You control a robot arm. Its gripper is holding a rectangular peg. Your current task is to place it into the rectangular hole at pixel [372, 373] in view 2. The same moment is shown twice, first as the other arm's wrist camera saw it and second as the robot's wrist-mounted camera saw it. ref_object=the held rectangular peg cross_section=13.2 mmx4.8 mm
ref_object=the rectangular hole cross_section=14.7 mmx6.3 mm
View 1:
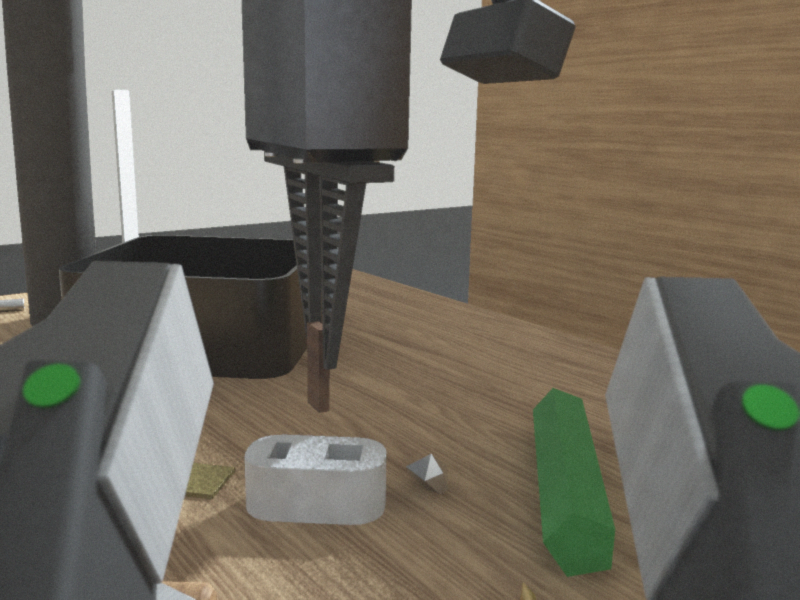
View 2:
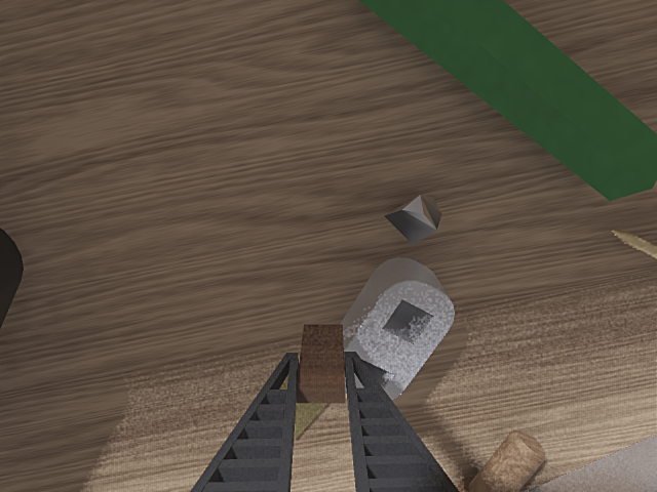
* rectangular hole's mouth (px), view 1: (280, 449)
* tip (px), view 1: (318, 406)
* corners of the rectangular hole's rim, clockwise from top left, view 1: (276, 441), (292, 441), (284, 458), (268, 457)
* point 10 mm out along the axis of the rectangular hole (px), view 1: (280, 425)
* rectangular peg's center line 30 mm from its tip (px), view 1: (318, 337)
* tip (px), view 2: (323, 330)
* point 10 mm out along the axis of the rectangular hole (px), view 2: (375, 390)
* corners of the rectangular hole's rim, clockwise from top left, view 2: (359, 358), (393, 374), (384, 387), (351, 371)
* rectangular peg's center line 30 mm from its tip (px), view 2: (321, 384)
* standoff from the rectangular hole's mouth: 7.0 mm
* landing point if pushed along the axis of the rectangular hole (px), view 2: (323, 320)
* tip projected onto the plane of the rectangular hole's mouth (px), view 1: (318, 422)

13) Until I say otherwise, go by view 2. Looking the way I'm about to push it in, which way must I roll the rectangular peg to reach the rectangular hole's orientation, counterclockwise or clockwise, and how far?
Clockwise, 30°.

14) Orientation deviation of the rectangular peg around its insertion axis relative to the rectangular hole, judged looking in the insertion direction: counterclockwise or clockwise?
counterclockwise

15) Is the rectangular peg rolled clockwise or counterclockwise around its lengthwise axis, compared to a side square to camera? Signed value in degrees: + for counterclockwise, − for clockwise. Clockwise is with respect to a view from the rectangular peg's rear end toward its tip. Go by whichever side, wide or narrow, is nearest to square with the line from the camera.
3

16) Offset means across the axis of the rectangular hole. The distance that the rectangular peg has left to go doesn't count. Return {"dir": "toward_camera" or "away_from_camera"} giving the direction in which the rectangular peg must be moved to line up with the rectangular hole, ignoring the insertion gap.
{"dir": "away_from_camera"}

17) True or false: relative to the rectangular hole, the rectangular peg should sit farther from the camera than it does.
True

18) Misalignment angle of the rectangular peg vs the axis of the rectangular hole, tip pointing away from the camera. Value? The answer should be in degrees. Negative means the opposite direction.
1

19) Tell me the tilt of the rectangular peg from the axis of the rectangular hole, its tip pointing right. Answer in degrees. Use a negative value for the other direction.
1

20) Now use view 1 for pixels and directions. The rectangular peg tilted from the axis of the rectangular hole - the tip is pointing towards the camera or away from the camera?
towards

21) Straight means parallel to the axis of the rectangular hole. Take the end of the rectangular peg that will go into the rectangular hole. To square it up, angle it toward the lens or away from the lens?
Away from the lens
